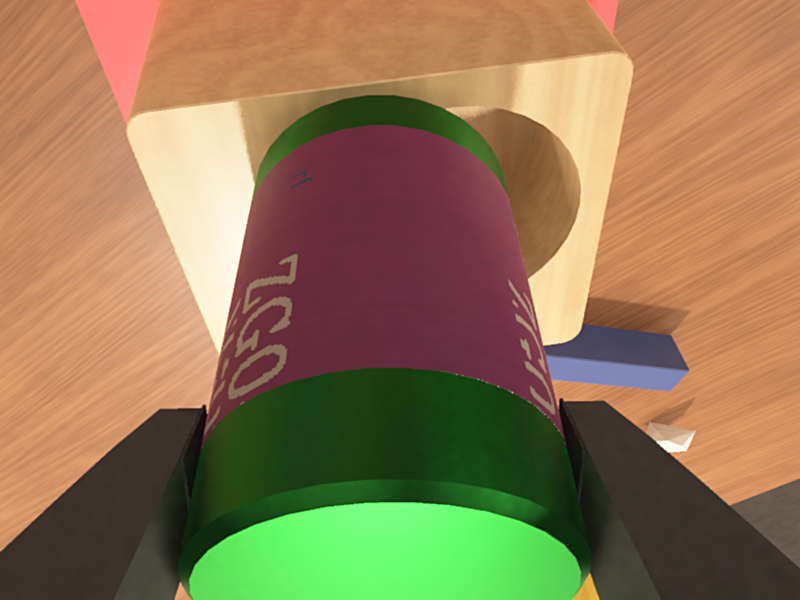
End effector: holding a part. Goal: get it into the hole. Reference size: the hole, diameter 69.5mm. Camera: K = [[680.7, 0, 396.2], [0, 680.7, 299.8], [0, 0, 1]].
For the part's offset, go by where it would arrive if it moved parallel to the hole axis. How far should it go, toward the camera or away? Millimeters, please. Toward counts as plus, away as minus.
-16.1 mm
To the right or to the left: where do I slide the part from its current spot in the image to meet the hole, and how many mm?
To the right, 17.2 mm
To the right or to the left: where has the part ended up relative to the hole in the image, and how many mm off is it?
To the left, 17.2 mm
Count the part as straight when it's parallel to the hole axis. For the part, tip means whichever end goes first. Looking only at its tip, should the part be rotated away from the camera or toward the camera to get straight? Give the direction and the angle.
Toward the camera, 2°
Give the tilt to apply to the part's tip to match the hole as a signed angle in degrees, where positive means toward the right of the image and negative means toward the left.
-5°
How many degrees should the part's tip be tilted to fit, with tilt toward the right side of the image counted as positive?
-5°
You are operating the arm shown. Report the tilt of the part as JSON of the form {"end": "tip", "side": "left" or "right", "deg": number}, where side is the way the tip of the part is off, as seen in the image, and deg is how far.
{"end": "tip", "side": "right", "deg": 5}
